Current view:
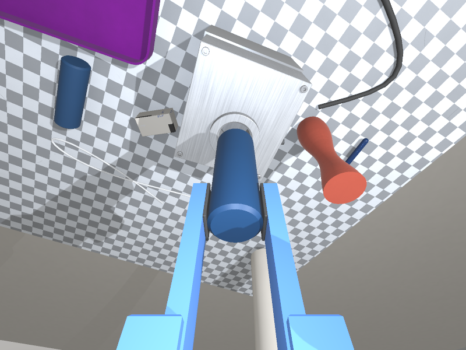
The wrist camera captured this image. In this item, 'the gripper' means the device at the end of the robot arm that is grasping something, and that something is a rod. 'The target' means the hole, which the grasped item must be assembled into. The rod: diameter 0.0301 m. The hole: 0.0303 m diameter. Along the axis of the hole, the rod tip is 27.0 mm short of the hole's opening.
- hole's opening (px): (234, 138)
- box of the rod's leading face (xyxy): [219, 129, 250, 157]
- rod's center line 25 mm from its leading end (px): (235, 160)
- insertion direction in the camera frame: [0.00, -0.59, 0.80]
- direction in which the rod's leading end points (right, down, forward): [0.00, -0.59, 0.80]
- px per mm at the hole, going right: 1.1
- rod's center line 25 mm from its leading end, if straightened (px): (235, 160)
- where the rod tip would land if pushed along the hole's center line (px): (235, 129)

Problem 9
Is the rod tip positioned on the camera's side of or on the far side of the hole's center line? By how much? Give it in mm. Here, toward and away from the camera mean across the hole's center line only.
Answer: 9.2 mm to the camera's side

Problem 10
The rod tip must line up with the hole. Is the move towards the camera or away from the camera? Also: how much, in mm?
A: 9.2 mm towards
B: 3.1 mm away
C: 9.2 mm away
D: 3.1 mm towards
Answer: C

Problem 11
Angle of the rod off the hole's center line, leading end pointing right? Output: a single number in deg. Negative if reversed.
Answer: 0

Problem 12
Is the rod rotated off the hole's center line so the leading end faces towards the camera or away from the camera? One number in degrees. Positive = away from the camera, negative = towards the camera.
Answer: 0
